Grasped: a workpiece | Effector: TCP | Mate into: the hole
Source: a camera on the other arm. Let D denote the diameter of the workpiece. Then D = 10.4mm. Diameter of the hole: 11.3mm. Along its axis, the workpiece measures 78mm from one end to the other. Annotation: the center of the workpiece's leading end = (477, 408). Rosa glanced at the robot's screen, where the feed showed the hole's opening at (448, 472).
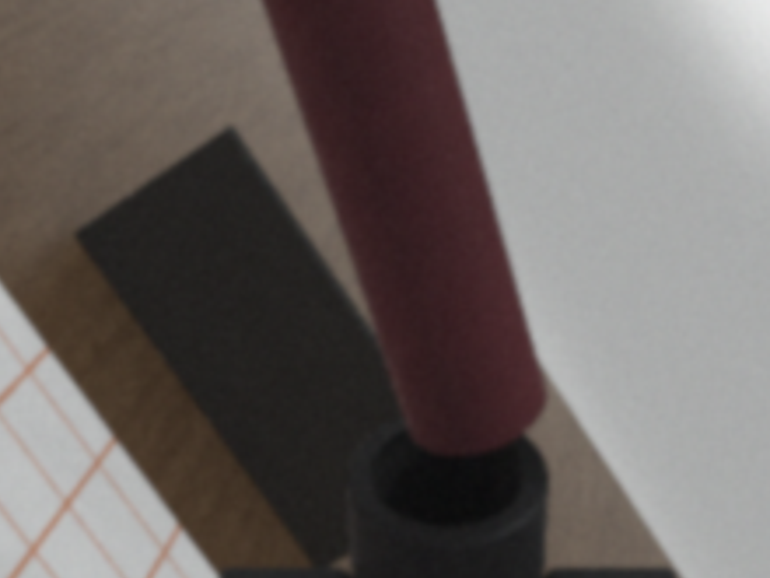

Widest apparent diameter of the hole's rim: 155 px
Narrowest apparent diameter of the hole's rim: 106 px
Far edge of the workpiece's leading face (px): (478, 365)
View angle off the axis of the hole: 47°
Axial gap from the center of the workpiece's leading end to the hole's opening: 3.3 mm
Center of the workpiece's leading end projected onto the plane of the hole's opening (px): (477, 442)

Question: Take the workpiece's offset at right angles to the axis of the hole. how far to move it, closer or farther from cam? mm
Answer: closer, 3.2 mm

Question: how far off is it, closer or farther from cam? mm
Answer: farther, 3.2 mm

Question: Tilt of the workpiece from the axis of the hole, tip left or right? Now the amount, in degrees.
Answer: 15° right

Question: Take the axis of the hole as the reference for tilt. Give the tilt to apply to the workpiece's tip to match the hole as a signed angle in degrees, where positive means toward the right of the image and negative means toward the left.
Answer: -15°

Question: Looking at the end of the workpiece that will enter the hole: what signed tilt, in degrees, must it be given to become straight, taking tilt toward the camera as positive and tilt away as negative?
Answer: -4°

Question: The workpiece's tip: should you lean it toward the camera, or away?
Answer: away
